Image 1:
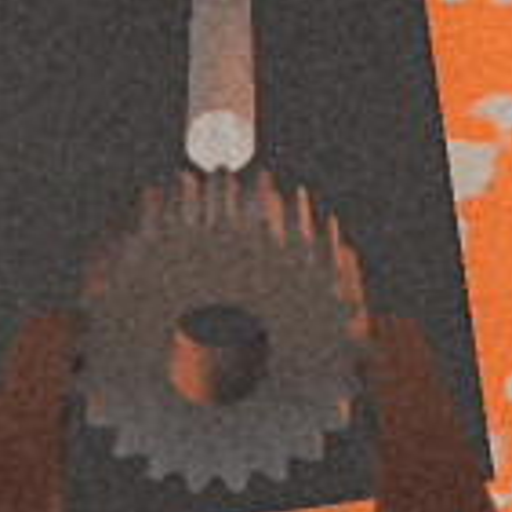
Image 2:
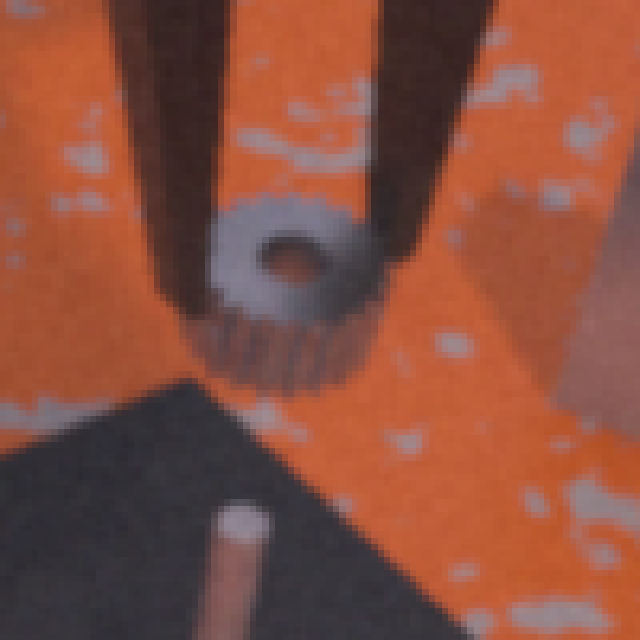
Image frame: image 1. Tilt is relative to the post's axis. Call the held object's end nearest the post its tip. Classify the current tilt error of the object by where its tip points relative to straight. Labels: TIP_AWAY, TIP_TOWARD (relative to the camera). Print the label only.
TIP_AWAY
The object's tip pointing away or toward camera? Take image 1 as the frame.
away
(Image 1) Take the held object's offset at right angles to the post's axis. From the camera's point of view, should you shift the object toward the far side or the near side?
The near side
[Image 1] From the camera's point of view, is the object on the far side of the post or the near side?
The far side
